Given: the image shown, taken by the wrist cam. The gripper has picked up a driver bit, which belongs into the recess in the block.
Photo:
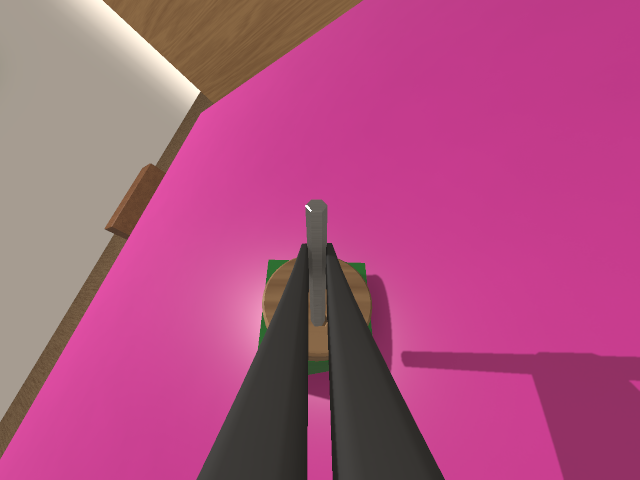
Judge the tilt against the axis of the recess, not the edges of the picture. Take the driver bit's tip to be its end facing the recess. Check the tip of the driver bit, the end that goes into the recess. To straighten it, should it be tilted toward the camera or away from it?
Away from it
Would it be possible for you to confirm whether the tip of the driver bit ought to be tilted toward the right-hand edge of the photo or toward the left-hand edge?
It ought to be tilted toward the left-hand edge.
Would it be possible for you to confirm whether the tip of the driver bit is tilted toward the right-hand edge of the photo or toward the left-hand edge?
It is tilted toward the right-hand edge.
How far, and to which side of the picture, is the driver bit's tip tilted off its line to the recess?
5° to the right
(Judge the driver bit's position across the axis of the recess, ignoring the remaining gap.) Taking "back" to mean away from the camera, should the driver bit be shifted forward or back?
back
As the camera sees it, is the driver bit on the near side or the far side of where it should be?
the near side
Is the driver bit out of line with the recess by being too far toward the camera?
Yes
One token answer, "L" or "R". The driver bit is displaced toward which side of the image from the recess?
L
